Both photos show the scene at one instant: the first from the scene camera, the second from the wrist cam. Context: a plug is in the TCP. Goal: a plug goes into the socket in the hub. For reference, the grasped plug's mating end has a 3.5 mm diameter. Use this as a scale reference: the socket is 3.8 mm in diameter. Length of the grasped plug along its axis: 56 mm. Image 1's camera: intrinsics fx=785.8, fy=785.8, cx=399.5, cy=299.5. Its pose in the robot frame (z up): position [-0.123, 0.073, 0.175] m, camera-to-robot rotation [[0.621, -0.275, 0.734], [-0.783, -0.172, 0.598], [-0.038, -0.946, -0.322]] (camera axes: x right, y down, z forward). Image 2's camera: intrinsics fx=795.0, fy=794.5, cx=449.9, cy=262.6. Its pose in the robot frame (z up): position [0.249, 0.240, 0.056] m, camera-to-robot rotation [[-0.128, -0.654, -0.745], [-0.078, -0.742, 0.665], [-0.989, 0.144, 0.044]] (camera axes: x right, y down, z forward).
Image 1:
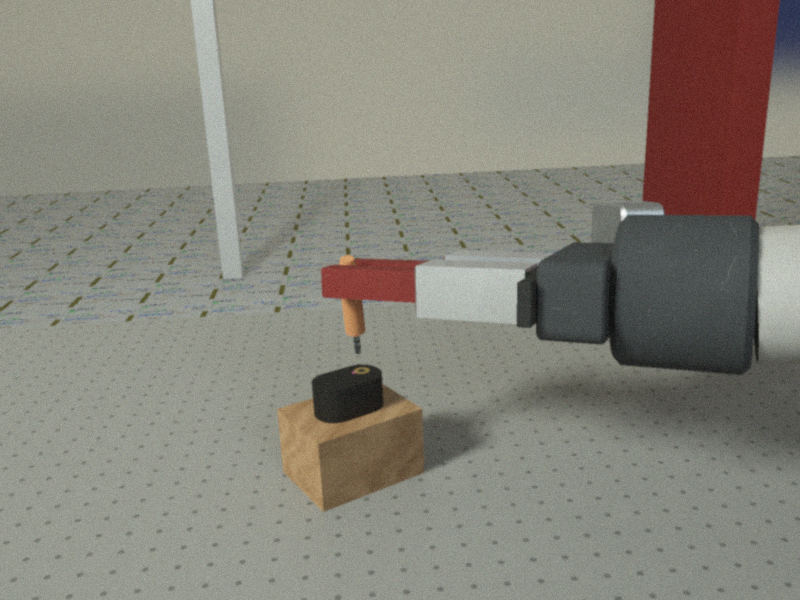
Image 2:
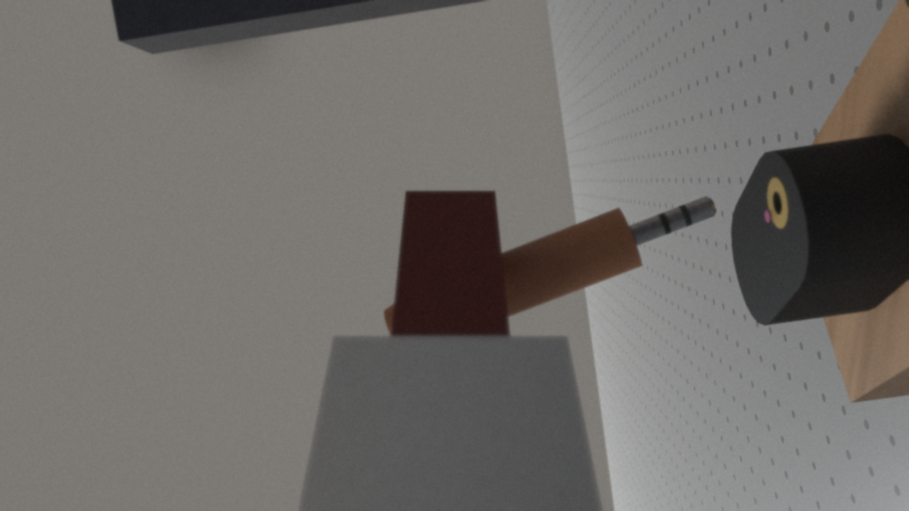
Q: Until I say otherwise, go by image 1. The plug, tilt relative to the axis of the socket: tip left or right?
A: Right
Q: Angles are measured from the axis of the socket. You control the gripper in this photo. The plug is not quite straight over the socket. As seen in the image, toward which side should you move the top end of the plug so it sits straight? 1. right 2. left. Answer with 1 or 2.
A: 1
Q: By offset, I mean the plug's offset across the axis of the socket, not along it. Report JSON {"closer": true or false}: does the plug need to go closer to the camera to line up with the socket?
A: {"closer": true}
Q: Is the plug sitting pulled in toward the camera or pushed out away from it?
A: Pushed out away from the camera, 1.1 mm.
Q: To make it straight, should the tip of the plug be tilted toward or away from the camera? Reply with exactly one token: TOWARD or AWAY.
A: TOWARD
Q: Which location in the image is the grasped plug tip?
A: (358, 352)
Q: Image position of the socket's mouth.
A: (361, 370)
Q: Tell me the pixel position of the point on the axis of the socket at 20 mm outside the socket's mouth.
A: (359, 334)
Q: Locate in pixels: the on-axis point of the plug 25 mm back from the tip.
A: (353, 312)
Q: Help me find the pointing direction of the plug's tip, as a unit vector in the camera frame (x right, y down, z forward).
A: [0.07, 0.84, 0.53]
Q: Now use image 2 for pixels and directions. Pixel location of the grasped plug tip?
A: (713, 205)
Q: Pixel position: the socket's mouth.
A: (777, 203)
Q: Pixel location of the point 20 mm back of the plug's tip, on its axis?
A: (594, 250)
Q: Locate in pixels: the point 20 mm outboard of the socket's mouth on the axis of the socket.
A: (650, 221)
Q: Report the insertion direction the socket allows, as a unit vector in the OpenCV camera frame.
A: [0.99, -0.14, -0.04]
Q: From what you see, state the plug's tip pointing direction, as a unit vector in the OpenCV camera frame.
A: [0.93, -0.36, -0.11]
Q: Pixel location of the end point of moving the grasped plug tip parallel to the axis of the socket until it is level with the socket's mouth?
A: (773, 196)
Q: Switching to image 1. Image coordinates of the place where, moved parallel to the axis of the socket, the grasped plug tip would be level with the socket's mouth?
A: (359, 369)
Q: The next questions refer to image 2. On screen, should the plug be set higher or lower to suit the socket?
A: lower
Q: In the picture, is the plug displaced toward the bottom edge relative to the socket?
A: No
